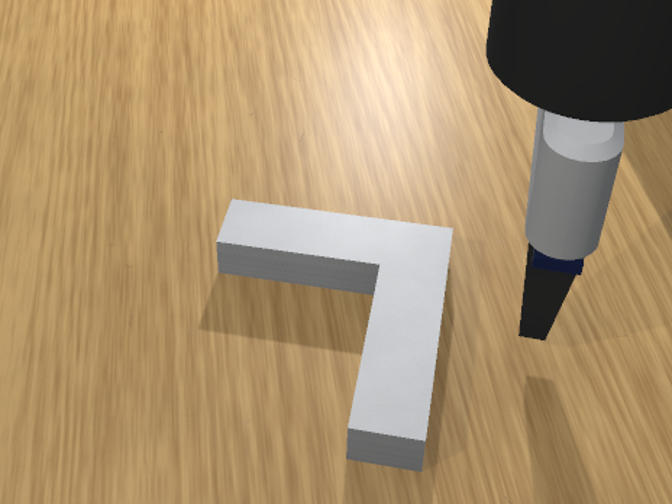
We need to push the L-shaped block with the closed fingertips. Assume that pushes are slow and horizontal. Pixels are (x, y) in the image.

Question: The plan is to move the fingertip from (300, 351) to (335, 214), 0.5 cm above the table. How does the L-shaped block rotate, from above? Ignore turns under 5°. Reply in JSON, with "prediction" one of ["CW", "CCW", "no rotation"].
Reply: {"prediction": "CW"}
